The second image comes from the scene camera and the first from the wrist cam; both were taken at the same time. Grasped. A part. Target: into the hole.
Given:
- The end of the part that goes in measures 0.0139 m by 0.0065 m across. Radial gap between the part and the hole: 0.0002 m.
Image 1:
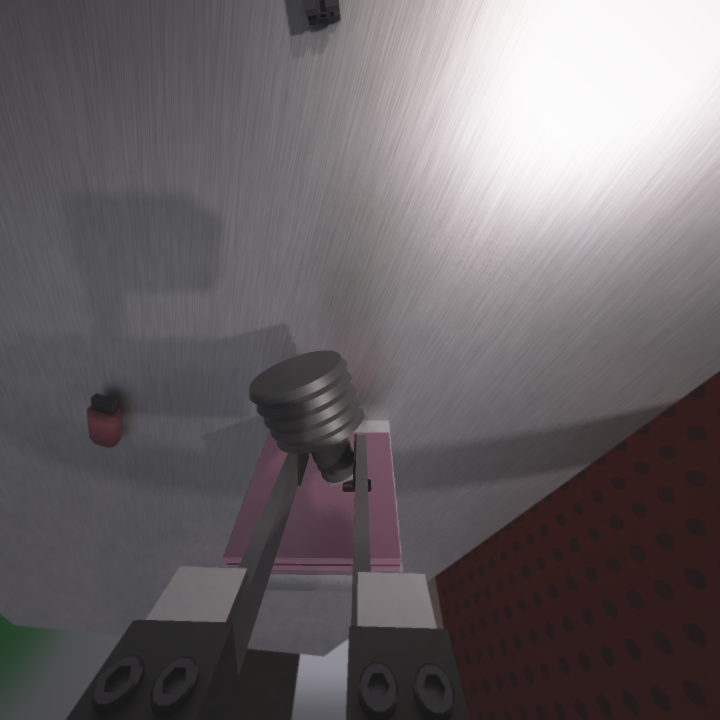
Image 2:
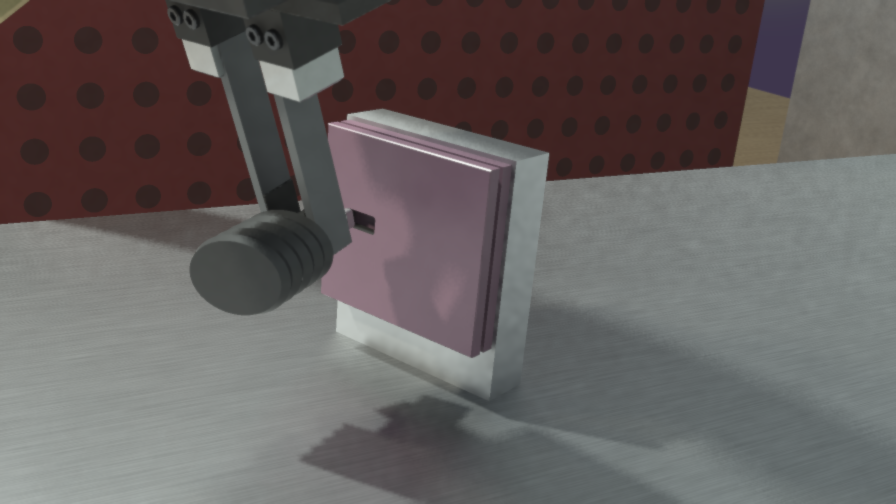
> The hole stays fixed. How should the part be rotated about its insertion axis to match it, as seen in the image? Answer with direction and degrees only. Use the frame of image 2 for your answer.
clockwise 12 degrees

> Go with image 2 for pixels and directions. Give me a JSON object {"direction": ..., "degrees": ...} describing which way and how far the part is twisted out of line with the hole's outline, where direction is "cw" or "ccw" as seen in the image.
{"direction": "ccw", "degrees": 12}

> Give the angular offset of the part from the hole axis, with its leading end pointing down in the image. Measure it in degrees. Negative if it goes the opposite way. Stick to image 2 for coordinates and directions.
-10

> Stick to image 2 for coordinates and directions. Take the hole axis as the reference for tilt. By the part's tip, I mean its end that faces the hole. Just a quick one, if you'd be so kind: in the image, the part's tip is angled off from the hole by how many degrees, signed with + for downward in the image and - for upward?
-10°

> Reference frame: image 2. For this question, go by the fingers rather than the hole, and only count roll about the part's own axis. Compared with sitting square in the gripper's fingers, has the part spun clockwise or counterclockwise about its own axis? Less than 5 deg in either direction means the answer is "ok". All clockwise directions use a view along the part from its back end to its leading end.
Counterclockwise

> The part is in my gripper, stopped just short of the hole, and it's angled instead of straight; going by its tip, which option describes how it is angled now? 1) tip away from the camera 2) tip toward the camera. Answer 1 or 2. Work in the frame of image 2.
1

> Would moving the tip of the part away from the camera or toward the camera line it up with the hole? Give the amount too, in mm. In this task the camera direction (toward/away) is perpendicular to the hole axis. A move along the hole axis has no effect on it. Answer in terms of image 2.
Away, 7.6 mm

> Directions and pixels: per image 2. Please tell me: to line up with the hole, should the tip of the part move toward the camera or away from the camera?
Away
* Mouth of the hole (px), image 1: (356, 485)
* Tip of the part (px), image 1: (343, 476)
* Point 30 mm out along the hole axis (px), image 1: (355, 446)
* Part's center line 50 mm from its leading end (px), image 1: (303, 388)
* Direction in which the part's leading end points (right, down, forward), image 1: [0.26, 0.83, 0.49]
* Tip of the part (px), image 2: (336, 217)
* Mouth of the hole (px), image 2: (360, 221)
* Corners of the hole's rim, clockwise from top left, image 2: (346, 207), (375, 217), (374, 235), (345, 225)
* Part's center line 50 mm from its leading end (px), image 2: (249, 269)
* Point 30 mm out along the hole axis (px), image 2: (298, 238)
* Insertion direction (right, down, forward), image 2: [0.62, -0.22, 0.75]
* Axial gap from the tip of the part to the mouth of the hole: 17.7 mm
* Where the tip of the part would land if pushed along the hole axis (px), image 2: (372, 207)
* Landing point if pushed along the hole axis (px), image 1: (345, 497)
